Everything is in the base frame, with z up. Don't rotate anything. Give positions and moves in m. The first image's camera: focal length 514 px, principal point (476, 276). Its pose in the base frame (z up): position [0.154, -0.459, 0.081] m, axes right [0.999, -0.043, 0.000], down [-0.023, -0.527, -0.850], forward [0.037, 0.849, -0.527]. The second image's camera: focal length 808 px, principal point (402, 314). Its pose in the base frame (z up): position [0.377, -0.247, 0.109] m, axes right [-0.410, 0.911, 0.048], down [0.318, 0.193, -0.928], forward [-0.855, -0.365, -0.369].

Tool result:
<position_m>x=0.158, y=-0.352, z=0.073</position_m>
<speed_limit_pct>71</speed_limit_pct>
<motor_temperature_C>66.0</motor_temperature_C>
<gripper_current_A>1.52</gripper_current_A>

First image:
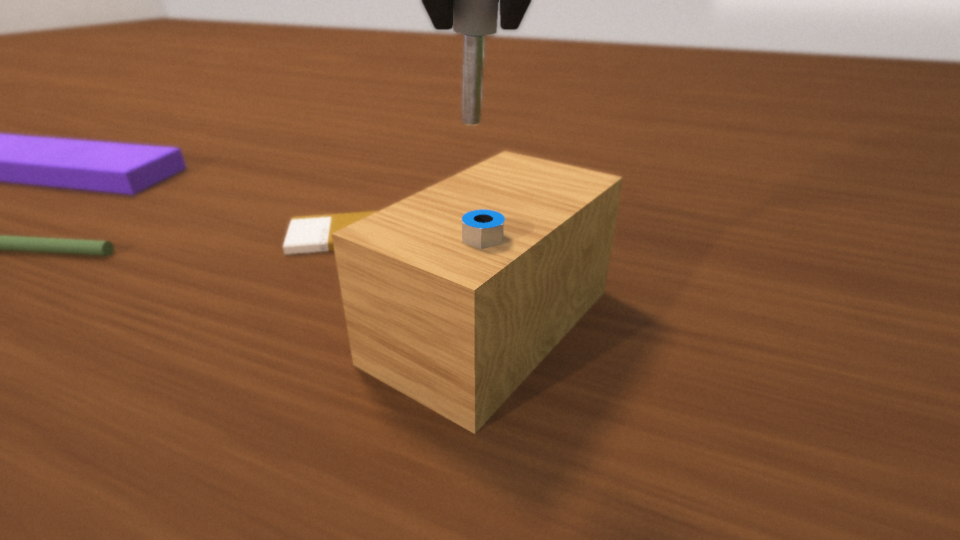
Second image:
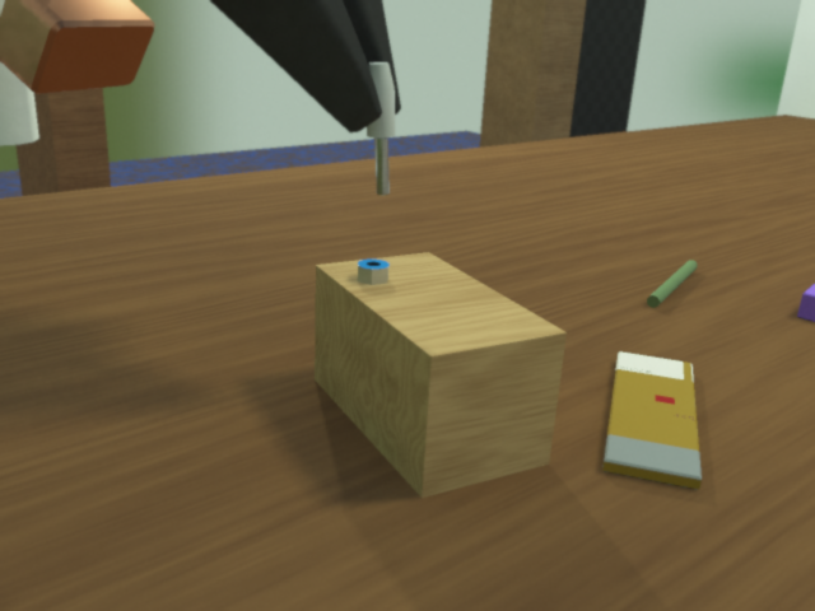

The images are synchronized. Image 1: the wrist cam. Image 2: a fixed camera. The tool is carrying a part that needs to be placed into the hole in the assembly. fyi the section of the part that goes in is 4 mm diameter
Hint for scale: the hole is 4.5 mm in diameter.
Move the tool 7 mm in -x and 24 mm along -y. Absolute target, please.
x=0.151, y=-0.376, z=0.073
